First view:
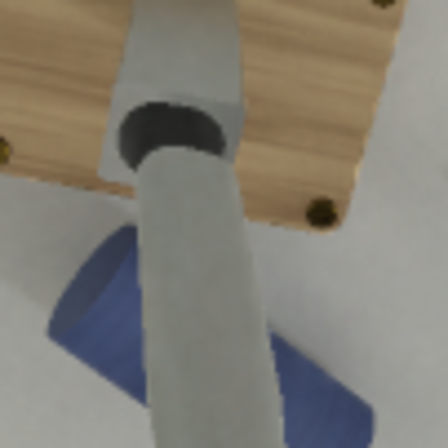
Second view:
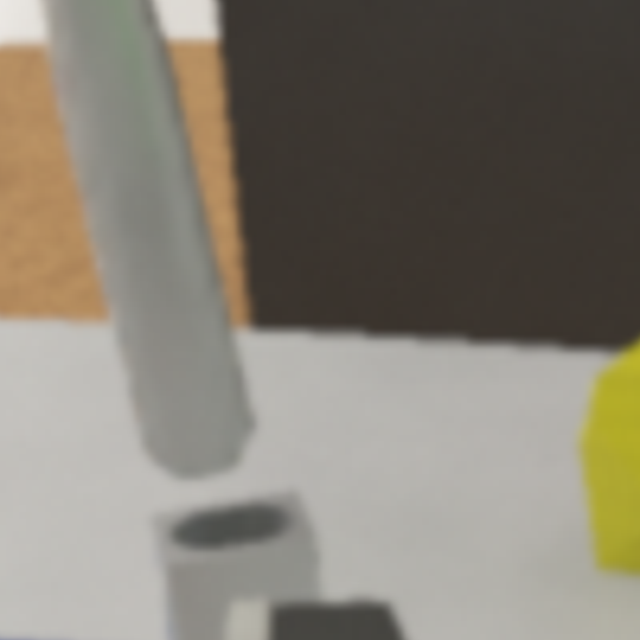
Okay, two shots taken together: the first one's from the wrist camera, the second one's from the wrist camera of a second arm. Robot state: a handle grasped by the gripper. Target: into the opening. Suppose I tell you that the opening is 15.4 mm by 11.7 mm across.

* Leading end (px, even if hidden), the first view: (184, 168)
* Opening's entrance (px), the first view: (171, 143)
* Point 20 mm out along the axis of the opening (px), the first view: (166, 202)
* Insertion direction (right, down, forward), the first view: [0.01, -0.44, 0.90]
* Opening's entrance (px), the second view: (232, 526)
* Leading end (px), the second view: (206, 469)
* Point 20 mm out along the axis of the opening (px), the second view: (213, 373)
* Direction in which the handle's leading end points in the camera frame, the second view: [0.18, 0.89, 0.43]
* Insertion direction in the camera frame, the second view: [0.07, 0.87, 0.48]
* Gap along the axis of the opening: 8.0 mm
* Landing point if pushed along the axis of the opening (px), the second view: (214, 529)
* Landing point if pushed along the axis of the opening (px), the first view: (186, 146)
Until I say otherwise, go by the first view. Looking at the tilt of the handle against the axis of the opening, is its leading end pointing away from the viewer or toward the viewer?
Toward
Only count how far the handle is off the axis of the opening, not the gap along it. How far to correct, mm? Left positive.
2.1 mm
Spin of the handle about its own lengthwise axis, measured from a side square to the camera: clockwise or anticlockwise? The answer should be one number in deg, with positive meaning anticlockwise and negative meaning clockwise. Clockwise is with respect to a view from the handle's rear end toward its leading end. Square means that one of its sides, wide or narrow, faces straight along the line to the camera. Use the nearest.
-26
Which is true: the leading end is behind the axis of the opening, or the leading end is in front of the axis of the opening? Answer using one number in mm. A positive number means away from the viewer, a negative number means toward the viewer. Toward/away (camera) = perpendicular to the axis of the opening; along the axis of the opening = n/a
0.3
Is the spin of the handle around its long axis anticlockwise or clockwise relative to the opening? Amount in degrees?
Clockwise, 8°
